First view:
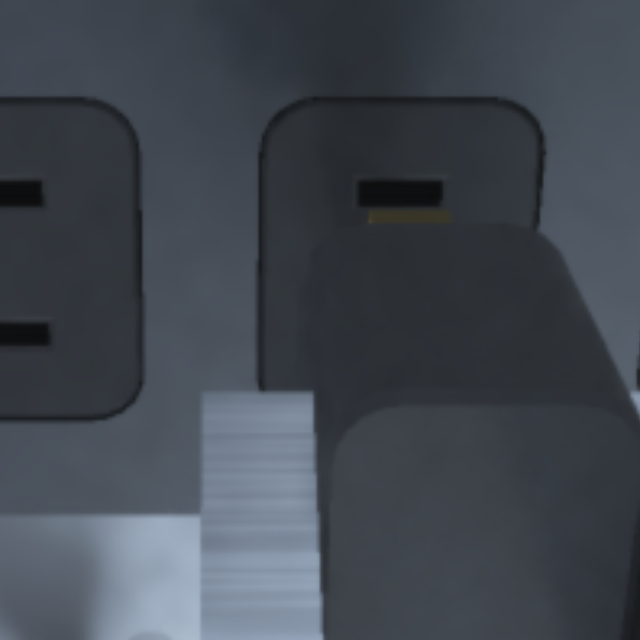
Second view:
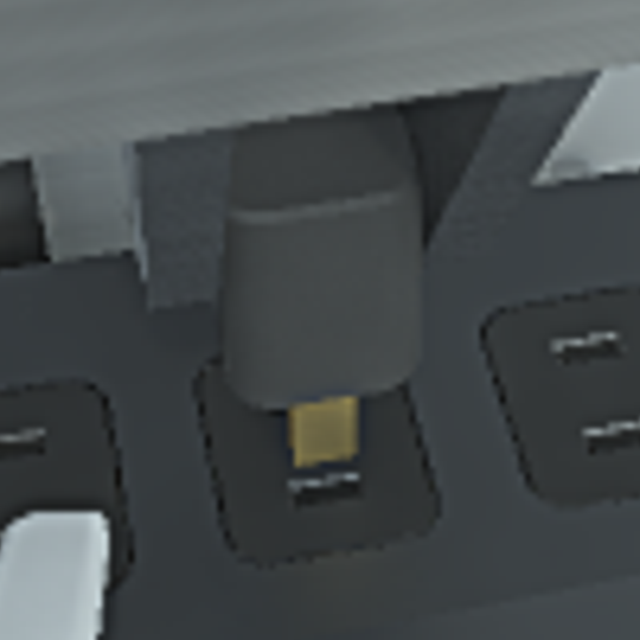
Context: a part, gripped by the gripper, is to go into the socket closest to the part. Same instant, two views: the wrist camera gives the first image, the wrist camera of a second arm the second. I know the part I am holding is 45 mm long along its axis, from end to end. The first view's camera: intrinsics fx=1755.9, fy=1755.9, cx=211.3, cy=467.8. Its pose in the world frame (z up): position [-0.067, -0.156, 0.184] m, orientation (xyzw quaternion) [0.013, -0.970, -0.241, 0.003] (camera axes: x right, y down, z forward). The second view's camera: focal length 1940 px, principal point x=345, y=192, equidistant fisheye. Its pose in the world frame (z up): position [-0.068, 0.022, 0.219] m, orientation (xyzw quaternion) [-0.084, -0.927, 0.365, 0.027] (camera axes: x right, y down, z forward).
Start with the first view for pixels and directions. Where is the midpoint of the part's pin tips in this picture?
x=403, y=291
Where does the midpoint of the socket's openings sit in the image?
x=396, y=266
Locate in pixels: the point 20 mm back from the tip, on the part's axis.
x=430, y=398
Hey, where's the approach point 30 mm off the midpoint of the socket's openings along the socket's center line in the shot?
x=436, y=425
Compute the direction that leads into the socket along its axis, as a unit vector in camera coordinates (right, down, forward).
[0.00, -0.47, 0.88]
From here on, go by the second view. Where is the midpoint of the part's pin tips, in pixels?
x=312, y=409
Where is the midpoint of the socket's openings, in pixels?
x=314, y=443
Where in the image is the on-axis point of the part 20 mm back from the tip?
x=307, y=290
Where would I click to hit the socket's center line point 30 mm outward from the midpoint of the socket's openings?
x=306, y=265
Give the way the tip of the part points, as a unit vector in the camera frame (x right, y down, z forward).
[0.01, 0.68, 0.73]
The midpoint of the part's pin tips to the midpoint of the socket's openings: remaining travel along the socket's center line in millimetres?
6 mm
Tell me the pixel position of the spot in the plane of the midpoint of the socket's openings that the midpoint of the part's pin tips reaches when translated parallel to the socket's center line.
x=313, y=442
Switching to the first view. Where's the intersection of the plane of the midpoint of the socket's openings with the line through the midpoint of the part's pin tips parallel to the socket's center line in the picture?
x=396, y=264
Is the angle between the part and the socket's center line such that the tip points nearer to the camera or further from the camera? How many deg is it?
0.0°
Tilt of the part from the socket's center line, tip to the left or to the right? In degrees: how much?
0.0°
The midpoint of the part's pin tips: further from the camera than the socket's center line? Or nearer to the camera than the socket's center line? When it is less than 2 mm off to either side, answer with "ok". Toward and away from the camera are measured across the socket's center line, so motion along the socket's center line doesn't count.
ok
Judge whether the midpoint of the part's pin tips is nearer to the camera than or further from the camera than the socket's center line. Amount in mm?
0 mm
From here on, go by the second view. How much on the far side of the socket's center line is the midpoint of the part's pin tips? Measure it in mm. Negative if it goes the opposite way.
0
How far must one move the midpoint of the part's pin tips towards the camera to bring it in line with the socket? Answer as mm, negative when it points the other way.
0
